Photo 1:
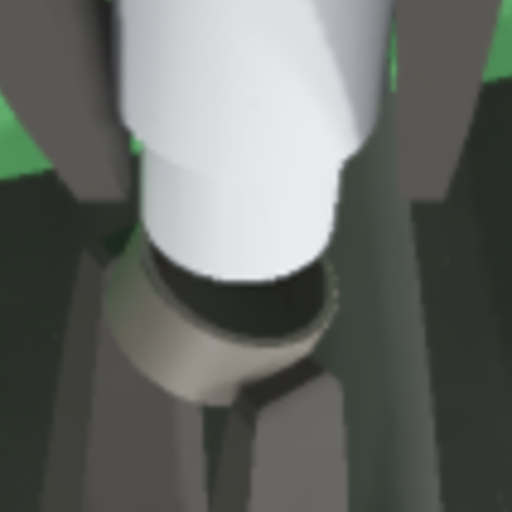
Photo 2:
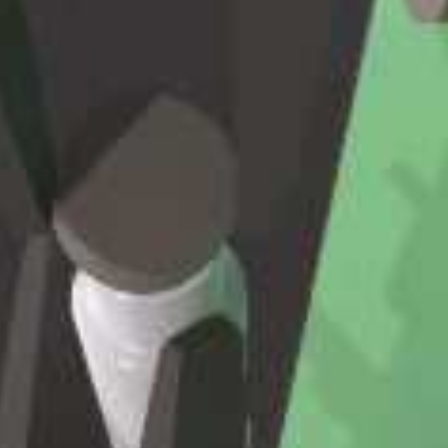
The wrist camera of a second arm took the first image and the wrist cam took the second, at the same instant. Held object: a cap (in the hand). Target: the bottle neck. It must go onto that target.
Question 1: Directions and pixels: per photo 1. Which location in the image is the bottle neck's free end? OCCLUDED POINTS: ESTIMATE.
(237, 214)

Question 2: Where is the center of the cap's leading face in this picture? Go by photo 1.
(240, 262)

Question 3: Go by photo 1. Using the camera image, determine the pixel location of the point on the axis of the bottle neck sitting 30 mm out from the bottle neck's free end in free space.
(226, 365)

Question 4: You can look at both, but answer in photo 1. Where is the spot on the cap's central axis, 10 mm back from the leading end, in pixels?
(213, 308)

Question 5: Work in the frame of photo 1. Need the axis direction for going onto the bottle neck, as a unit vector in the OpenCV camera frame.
[0.14, -0.65, -0.75]

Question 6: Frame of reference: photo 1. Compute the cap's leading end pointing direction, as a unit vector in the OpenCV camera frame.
[0.45, -0.58, -0.68]

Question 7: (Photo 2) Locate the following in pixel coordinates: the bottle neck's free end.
(150, 235)

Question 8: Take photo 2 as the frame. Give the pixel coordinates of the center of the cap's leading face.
(140, 208)

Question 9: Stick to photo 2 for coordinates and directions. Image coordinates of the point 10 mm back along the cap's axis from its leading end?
(148, 189)

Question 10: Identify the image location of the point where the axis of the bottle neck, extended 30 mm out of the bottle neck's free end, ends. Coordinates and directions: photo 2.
(134, 130)

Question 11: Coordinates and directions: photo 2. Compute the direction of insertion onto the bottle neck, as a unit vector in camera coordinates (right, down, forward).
[-0.02, 0.42, 0.91]

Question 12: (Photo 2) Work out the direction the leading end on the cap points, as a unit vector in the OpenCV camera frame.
[-0.24, 0.18, 0.95]

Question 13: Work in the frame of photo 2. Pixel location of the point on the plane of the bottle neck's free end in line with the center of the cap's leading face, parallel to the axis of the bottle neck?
(144, 234)

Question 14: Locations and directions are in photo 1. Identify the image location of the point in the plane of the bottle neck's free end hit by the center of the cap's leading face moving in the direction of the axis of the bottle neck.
(244, 218)

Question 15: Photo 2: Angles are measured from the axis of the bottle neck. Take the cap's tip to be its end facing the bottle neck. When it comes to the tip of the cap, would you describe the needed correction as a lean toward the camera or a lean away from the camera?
Toward

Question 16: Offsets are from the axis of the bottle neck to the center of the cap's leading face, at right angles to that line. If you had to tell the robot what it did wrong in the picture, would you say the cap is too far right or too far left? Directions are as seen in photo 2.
I'd say it's too far left.

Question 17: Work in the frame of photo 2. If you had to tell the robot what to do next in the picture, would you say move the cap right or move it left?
I'd say move it right.

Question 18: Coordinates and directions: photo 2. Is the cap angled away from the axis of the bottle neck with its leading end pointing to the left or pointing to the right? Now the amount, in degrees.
10° left

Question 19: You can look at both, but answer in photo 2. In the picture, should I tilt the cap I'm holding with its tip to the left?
No

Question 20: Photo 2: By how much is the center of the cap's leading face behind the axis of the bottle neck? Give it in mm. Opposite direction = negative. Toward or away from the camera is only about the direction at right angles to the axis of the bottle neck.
0.4
